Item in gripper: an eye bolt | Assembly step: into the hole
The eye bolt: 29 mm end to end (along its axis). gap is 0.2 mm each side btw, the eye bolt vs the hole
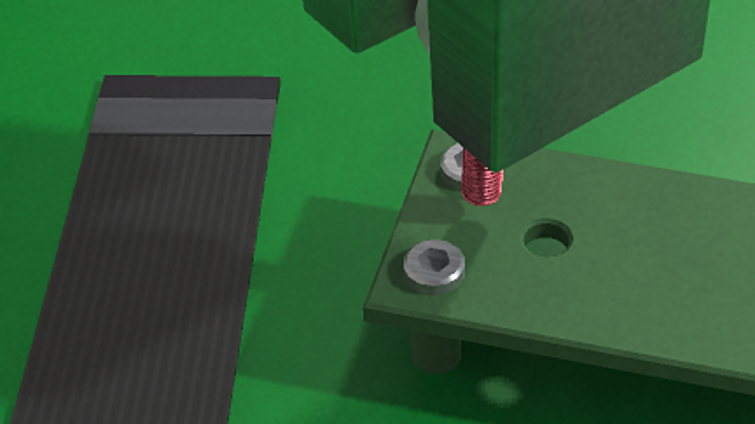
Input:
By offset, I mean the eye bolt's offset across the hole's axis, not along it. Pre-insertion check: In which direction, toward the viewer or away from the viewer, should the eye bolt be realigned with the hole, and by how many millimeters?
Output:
Toward the viewer, 3.0 mm

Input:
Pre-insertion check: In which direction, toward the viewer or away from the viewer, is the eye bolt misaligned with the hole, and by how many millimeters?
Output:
Away from the viewer, 3.0 mm

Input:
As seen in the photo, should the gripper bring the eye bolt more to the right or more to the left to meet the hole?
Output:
It should bring it more to the right.
